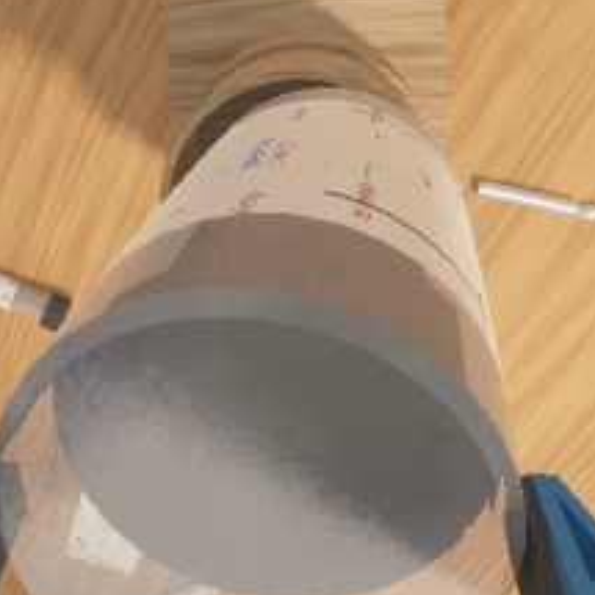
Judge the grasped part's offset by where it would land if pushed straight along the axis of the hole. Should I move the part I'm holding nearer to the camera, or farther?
I should move it farther.

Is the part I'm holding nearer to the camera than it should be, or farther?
It's nearer than it should be.

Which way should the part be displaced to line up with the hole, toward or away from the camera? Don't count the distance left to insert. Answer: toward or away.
away

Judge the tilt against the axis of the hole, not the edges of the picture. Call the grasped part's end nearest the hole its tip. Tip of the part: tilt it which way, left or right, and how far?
4° to the left

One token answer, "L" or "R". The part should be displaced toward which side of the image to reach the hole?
L

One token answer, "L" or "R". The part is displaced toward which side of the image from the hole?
R

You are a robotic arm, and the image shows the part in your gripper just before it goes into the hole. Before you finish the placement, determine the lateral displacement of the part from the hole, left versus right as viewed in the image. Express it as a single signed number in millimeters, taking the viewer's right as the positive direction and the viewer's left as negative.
+6.4 mm
